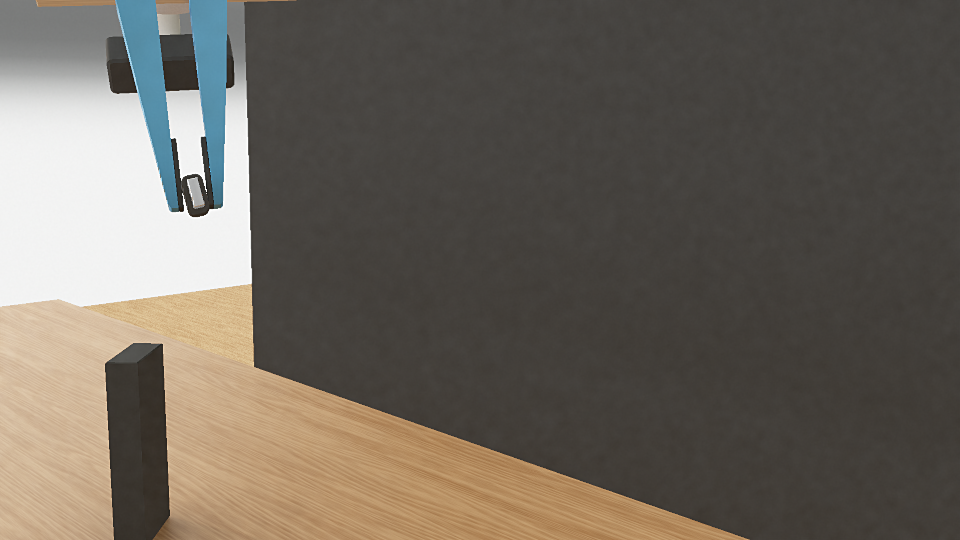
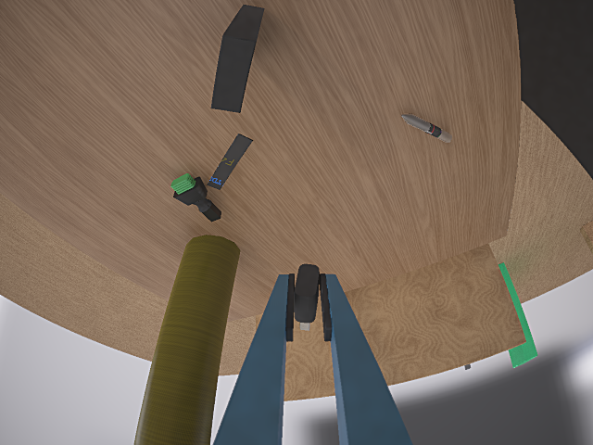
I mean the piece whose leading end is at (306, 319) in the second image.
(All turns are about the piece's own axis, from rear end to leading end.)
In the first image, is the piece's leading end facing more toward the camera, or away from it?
toward
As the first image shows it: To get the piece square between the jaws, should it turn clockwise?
yes
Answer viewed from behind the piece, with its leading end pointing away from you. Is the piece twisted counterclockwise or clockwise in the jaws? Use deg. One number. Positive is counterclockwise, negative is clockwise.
-9
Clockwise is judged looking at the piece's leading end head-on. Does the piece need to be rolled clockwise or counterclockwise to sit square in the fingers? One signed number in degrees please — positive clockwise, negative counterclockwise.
+9
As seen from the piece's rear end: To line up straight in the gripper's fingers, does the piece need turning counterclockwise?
yes
